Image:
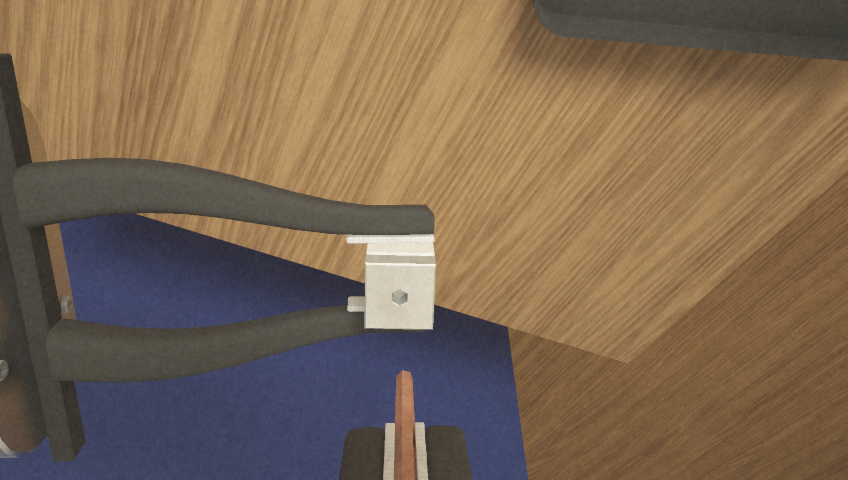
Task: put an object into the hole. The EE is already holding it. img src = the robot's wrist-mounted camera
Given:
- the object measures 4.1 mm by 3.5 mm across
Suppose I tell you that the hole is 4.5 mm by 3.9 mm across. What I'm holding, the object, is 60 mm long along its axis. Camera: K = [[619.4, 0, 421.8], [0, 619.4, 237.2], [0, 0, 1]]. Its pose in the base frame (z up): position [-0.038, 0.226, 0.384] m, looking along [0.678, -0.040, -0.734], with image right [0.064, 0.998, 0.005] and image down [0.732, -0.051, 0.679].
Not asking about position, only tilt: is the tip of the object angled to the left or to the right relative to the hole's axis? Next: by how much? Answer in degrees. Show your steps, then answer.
Tip at (404, 377)
30 mm back along its center line: (405, 431)
If it were straight, that would be at (405, 461)
The difference has a component of 0.1 px to the left
At about 5.12 px/mm, that's 0.1 / 5.12 = 0.0 mm
Its tail end leans asin(0.0 / 30) = 0° that way
Answer: 0 degrees
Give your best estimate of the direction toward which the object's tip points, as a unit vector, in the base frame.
[0.58, -0.07, -0.81]
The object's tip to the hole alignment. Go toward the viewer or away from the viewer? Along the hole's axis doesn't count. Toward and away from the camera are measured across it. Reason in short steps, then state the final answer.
Tip at (404, 377), hole at (399, 297)
Gap along the axis ≈ 10.7 mm
Pushed straight in, it lands at (404, 355)
Its miss has a component of 57.6 px away from the viewer
Scale that way ≈ 3.52 px/mm
Offset = 57.6 / 3.52 = 16.4 mm
Answer: toward
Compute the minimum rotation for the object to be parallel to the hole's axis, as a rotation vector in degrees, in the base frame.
[1, 12, 0]
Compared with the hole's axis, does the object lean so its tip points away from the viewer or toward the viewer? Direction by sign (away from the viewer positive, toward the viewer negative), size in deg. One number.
13
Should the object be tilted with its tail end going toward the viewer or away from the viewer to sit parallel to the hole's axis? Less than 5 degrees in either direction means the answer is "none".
away
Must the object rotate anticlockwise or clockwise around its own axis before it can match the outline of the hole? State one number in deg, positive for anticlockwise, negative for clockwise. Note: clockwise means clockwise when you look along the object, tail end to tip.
-17
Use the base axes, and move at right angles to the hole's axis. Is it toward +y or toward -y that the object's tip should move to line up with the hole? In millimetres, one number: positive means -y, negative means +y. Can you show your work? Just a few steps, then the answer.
Move to the right ≈ -1.2 mm, along [0.09, 1.00, -0.02]
Move away from the viewer ≈ -16.3 mm, along [0.92, -0.07, 0.40]
y: -1.2 × 1.0 + -16.3 × -0.07 = -0.1 mm
Answer: 0.1
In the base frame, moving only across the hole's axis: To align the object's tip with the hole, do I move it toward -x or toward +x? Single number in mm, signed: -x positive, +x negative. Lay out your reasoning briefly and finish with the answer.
Move to the right ≈ -1.2 mm, along [0.09, 1.00, -0.02]
Move away from the viewer ≈ -16.3 mm, along [0.92, -0.07, 0.40]
x: -1.2 × 0.09 + -16.3 × 0.92 = -15.1 mm
Answer: 15.1
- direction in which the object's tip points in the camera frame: [-0.03, -0.12, 0.99]
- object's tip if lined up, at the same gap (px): (399, 317)
